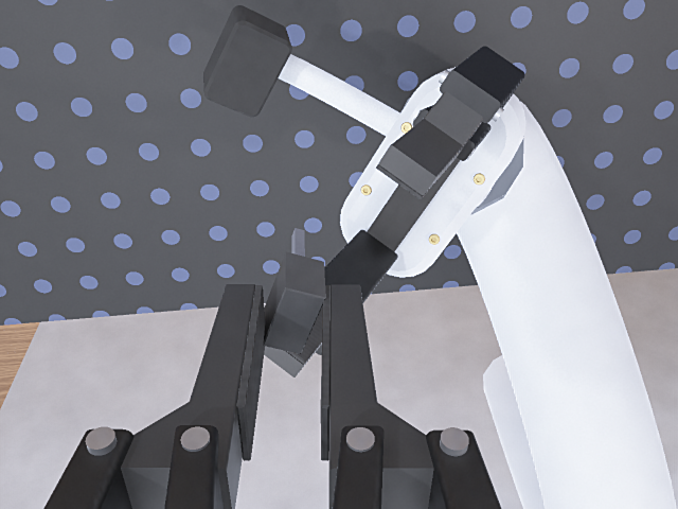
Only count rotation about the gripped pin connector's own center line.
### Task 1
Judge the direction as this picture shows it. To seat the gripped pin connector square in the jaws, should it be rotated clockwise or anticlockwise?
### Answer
Anticlockwise

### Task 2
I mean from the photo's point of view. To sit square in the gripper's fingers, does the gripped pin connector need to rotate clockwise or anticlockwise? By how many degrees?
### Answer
Anticlockwise, 19°

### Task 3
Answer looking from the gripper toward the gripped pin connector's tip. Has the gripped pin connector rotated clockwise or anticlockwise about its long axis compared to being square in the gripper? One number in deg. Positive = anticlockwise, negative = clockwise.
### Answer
-19

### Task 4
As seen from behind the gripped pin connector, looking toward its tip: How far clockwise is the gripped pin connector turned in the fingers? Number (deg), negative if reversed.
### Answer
19
